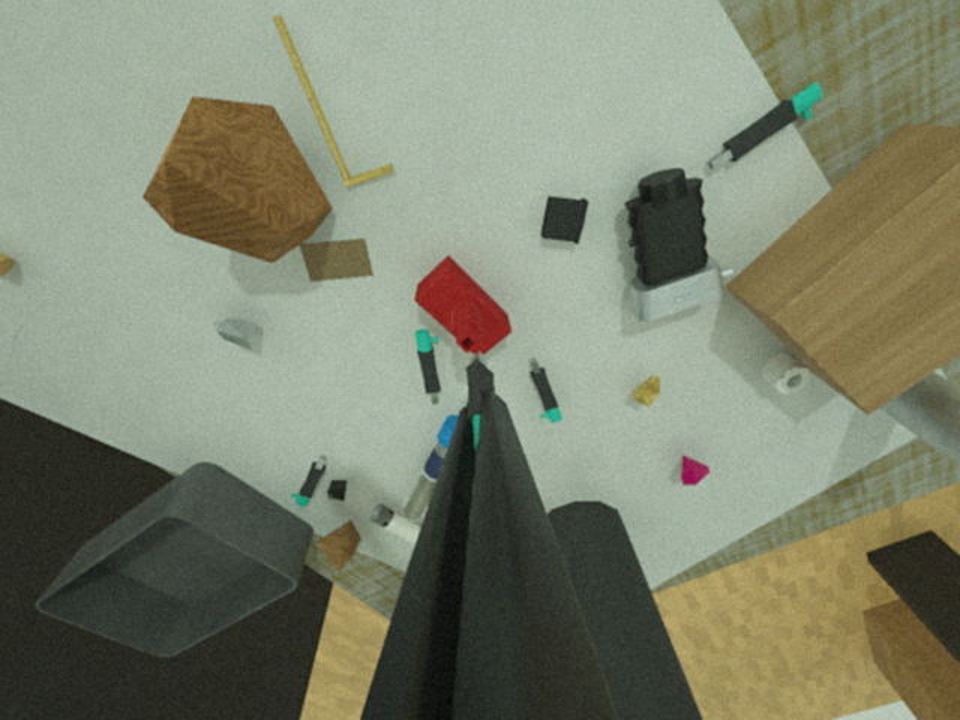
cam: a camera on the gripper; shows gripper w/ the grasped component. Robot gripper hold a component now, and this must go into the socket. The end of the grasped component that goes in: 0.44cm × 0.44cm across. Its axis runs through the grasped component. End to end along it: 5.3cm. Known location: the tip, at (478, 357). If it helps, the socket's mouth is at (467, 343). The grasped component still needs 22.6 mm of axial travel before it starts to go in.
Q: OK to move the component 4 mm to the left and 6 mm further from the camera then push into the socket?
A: Yes. It's already straight, so go ahead.
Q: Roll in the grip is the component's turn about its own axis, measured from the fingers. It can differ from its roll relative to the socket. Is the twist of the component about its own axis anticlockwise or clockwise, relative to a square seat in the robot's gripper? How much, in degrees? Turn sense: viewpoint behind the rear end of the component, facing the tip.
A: Can't tell exactly from this view: probably between 5.0 deg clockwise and 36.0 deg anticlockwise. I'd look again from closer, or from another side.
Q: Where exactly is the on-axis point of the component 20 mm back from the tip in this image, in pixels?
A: (481, 386)
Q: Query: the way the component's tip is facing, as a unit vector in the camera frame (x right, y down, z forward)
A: [-0.05, -0.53, 0.85]
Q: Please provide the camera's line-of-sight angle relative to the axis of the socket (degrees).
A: 29.3 deg
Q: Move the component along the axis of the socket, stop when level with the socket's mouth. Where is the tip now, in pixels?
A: (476, 331)
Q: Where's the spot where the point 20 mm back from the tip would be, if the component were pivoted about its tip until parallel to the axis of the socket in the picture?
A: (481, 386)
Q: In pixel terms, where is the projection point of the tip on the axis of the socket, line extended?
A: (469, 370)
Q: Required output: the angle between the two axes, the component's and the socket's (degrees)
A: 0.6 deg
